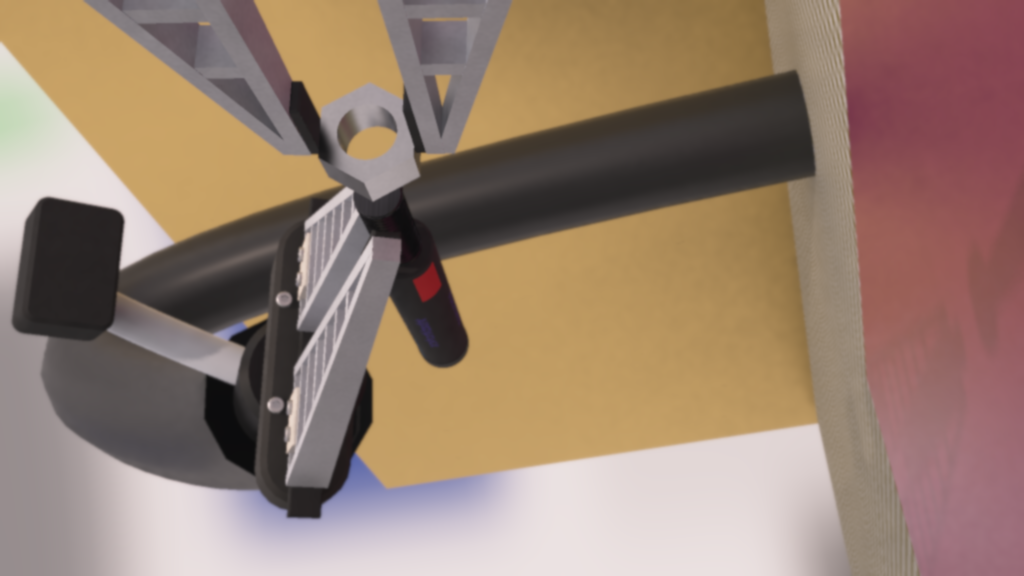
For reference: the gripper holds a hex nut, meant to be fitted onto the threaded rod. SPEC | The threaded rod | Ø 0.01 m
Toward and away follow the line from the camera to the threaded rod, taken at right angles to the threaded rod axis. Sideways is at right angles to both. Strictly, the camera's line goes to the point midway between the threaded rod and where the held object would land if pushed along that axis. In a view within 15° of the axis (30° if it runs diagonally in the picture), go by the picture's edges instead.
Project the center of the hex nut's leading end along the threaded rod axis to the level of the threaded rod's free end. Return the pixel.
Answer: (392, 194)
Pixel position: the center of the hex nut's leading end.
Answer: (375, 153)
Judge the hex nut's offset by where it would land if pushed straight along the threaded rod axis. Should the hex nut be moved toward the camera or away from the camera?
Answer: away from the camera
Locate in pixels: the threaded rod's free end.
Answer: (377, 194)
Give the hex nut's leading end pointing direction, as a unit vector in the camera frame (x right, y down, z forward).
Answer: [0.05, 0.29, 0.95]
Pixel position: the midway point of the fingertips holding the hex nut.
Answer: (369, 139)
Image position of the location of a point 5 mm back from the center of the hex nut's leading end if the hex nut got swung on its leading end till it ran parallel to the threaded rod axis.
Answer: (370, 140)
